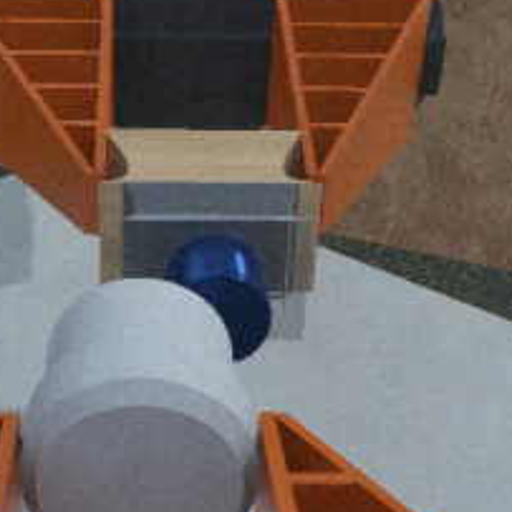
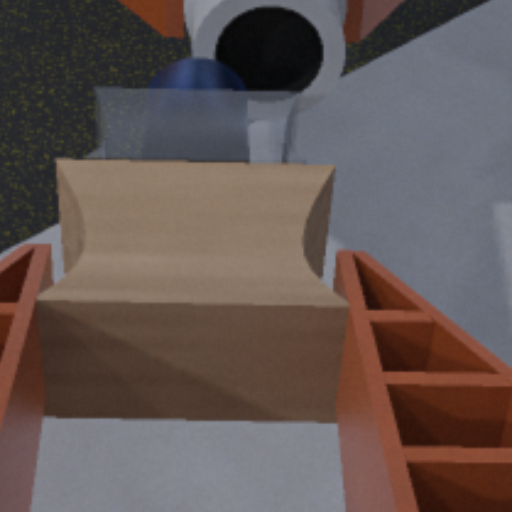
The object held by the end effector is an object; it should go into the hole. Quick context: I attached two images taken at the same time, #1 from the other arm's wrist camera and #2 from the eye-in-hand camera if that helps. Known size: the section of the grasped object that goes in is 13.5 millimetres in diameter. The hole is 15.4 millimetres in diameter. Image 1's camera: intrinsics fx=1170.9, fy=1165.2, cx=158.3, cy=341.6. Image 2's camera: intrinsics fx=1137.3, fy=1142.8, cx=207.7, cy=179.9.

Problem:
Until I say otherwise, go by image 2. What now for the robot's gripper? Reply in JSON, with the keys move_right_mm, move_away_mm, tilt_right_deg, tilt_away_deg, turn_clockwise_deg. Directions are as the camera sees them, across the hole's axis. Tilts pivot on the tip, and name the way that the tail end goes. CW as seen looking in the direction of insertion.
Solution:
{"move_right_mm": 10.1, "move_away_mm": -0.5, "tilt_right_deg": 0, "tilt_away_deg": -3, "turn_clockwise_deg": 0}
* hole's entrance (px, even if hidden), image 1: [139, 357]
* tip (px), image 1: [219, 321]
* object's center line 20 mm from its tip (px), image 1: [210, 254]
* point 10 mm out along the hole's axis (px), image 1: [139, 313]
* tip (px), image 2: [197, 98]
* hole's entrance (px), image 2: [269, 55]
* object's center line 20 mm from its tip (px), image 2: [195, 192]
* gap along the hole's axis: 0.010 m
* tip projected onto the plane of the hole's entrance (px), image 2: [197, 61]
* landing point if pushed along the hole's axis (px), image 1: [224, 366]
